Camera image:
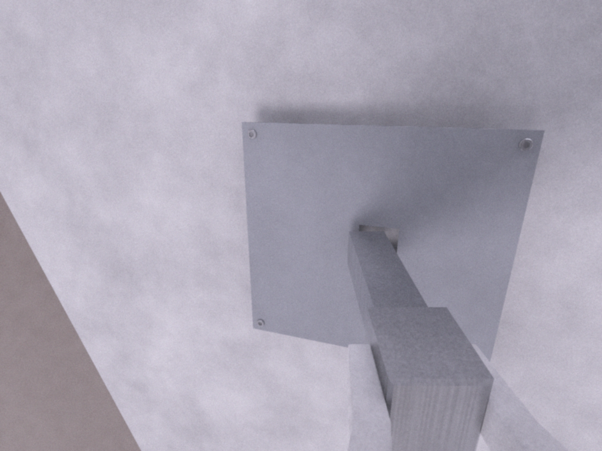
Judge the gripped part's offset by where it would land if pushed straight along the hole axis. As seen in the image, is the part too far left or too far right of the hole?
Too far left
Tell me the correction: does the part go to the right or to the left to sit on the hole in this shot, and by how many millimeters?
To the right, 5.2 millimeters
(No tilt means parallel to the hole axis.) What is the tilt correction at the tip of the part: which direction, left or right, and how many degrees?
Right, 17°
